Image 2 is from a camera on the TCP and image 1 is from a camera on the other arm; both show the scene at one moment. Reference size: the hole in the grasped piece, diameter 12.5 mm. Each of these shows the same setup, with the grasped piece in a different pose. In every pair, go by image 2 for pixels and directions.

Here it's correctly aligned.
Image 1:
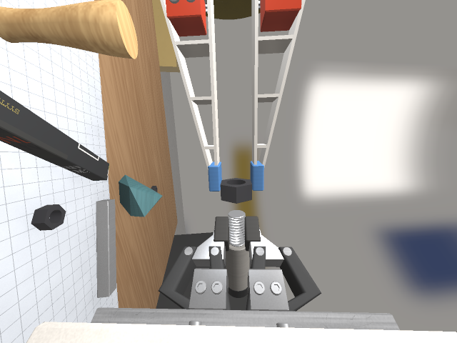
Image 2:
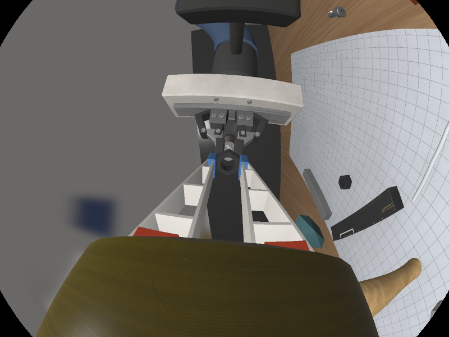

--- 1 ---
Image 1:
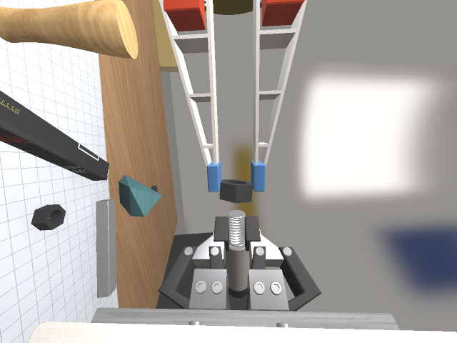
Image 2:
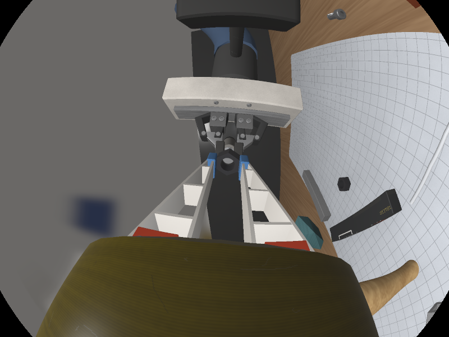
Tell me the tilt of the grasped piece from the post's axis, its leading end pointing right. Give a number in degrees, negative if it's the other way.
6
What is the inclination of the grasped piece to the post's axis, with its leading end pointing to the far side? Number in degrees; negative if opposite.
-6
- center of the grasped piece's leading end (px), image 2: (229, 159)
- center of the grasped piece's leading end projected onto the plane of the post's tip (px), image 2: (229, 154)

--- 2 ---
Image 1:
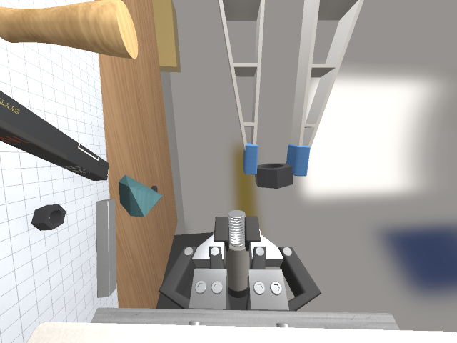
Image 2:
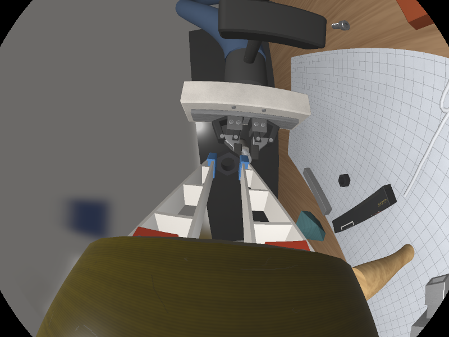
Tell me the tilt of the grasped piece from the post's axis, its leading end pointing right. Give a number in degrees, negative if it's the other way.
-3
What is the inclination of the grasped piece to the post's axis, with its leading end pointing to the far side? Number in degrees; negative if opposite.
-2
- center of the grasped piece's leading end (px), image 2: (227, 159)
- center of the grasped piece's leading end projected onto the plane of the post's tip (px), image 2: (226, 151)

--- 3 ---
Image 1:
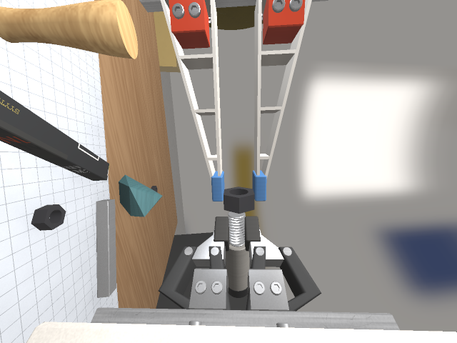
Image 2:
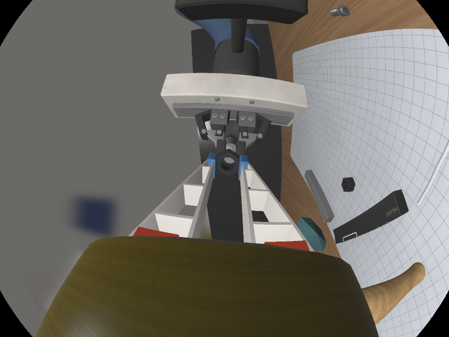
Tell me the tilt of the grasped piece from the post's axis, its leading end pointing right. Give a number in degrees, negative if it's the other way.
0
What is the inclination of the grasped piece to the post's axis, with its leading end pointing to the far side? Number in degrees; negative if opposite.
0
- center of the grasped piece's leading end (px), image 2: (228, 159)
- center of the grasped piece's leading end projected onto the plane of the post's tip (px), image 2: (228, 157)

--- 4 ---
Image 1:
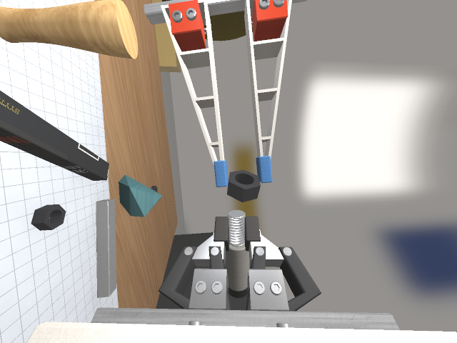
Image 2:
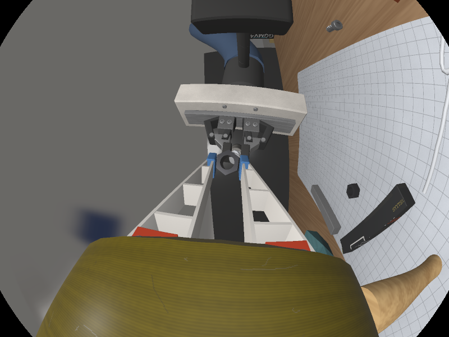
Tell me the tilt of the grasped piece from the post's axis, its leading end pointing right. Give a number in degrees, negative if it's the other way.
8
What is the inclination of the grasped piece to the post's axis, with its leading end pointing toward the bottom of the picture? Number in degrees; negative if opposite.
19
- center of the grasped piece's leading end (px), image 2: (229, 163)
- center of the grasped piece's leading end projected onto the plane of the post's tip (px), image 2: (230, 160)

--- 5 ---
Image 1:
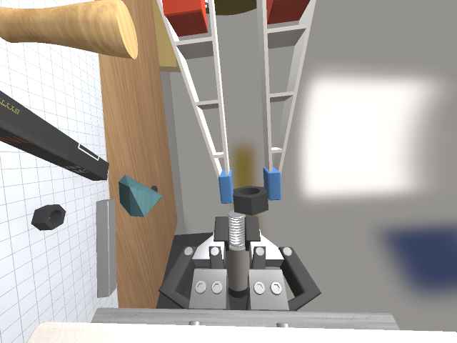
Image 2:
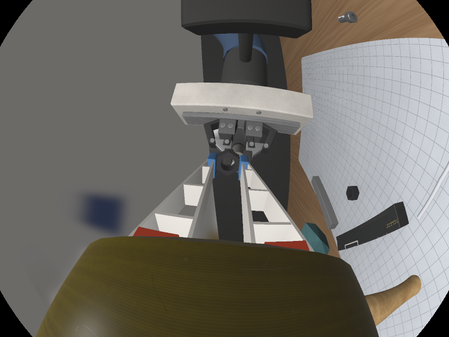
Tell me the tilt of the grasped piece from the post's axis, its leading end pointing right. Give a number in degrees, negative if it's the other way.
-4
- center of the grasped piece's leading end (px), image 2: (228, 159)
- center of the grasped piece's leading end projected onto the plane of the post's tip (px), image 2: (229, 156)
